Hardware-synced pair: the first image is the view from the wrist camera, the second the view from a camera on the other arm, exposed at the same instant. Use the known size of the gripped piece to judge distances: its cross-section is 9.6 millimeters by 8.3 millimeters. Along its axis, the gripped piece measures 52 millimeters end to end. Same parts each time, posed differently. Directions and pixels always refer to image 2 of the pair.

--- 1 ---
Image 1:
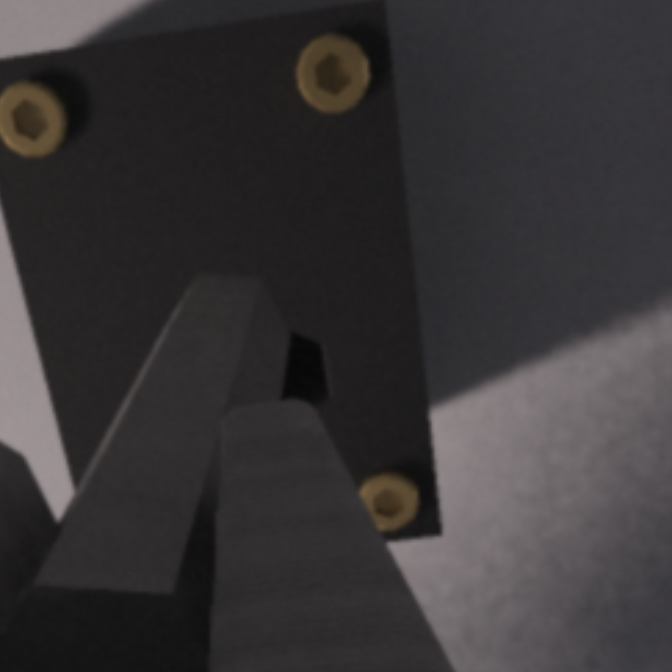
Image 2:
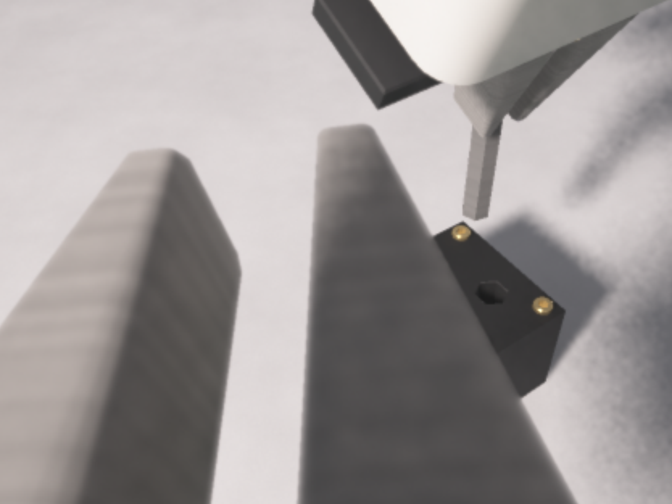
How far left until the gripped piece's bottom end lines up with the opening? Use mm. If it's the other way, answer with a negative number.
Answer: -9.2
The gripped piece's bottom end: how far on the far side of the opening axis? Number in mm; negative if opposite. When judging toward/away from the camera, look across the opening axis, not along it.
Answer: +8.4
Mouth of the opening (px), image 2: (491, 292)

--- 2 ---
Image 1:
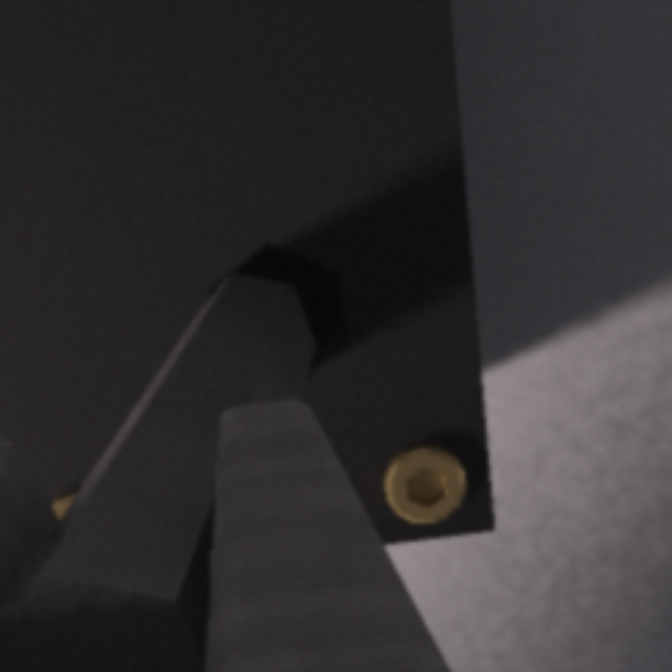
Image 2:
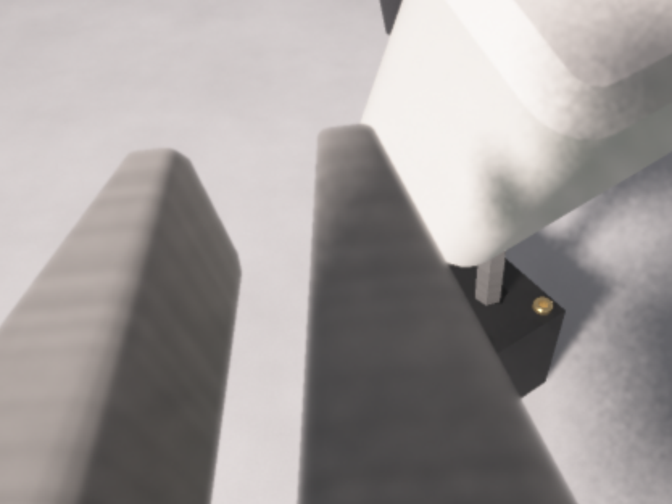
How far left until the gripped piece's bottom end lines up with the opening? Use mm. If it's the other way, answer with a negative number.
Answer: -1.0
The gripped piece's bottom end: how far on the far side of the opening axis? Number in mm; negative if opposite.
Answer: -2.0
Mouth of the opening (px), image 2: (491, 292)

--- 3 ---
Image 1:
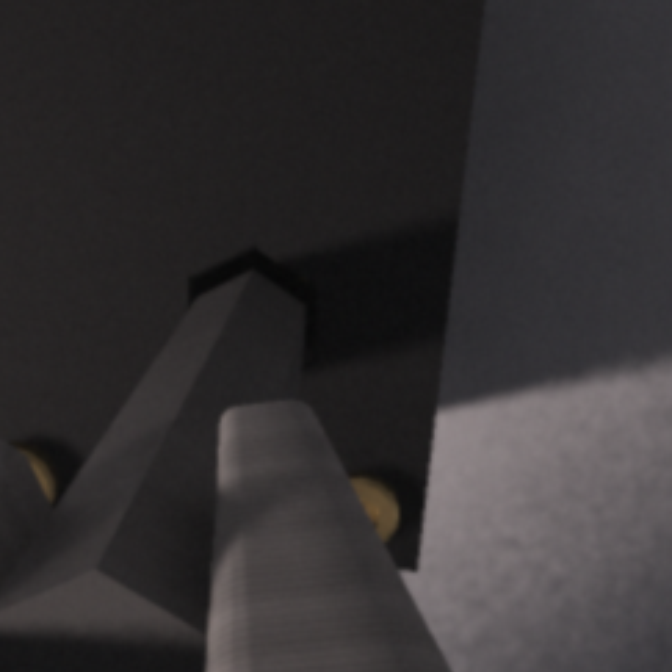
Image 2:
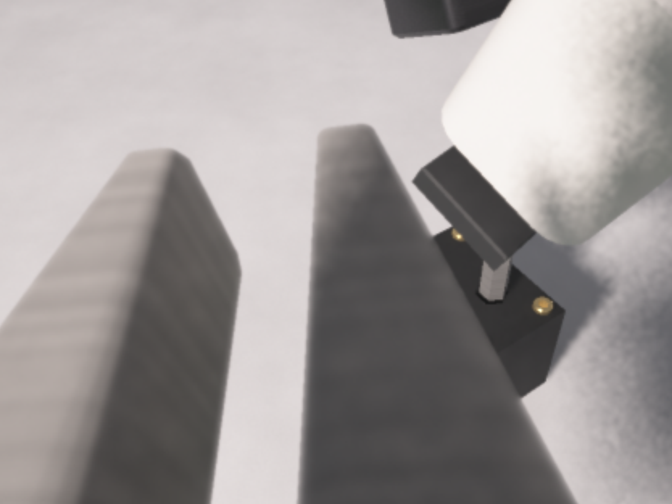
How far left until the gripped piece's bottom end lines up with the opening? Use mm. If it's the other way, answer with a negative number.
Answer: +0.4
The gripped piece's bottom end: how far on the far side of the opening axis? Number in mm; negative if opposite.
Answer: -0.3
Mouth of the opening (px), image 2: (491, 292)

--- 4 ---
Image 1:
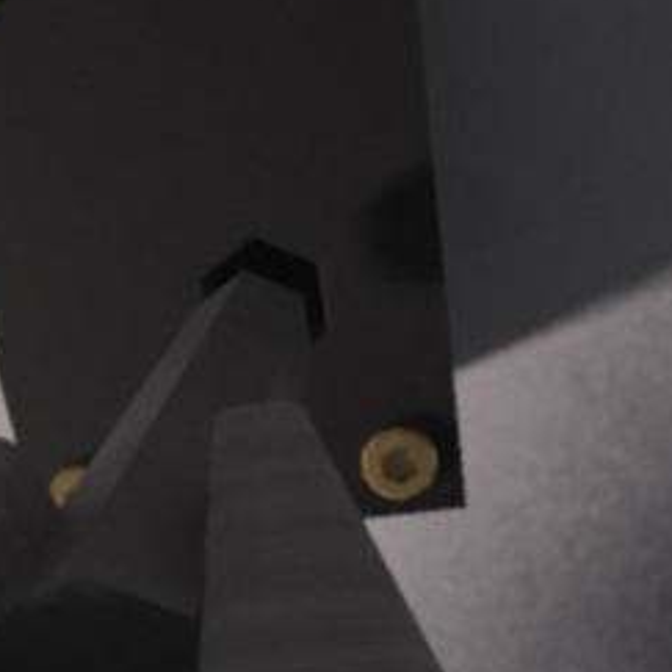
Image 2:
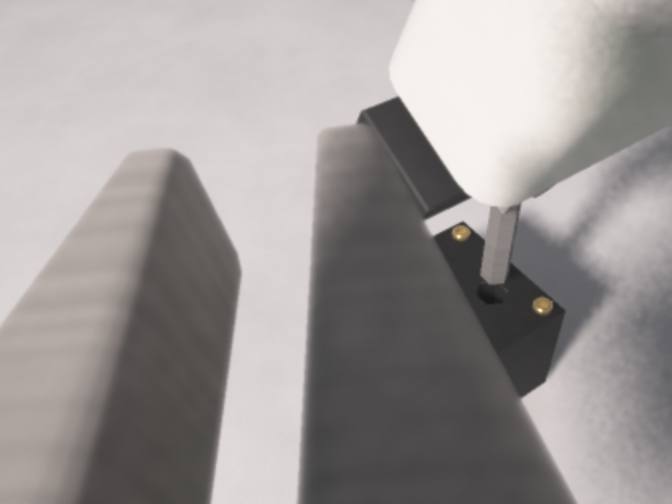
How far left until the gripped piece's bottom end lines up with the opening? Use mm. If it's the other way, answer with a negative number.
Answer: 0.0
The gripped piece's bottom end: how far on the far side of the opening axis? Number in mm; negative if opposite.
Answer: 0.0
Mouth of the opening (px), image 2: (491, 292)

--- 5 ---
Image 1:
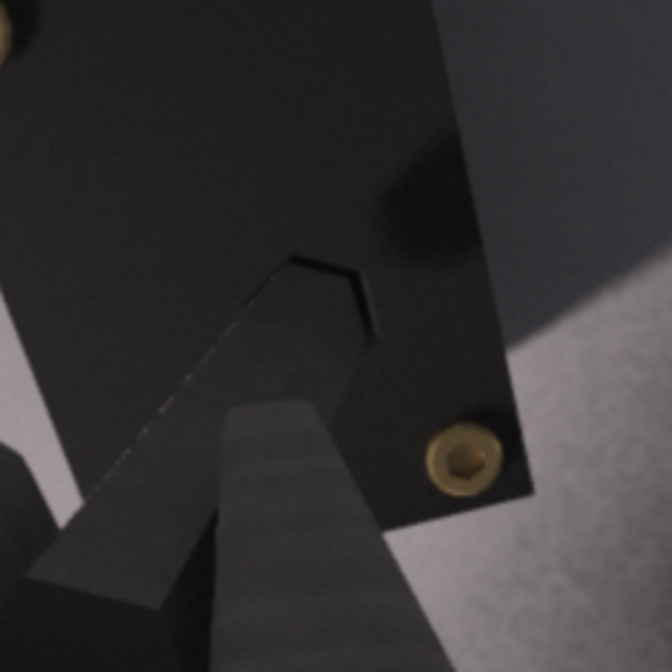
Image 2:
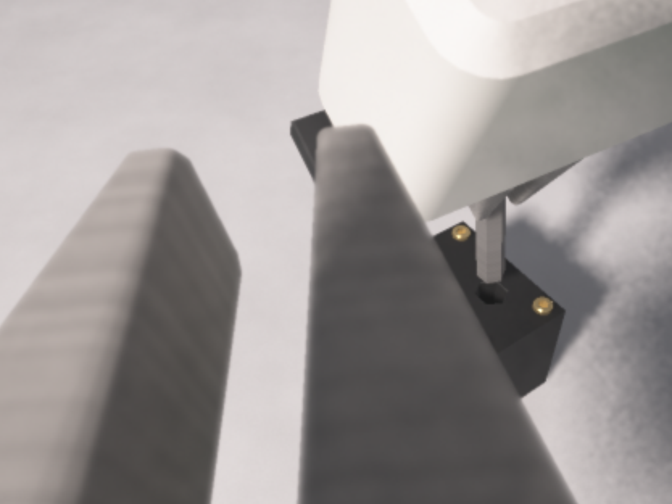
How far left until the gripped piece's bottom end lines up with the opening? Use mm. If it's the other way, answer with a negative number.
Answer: -1.3
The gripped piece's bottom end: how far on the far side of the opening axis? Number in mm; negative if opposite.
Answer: +1.2
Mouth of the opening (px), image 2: (491, 292)
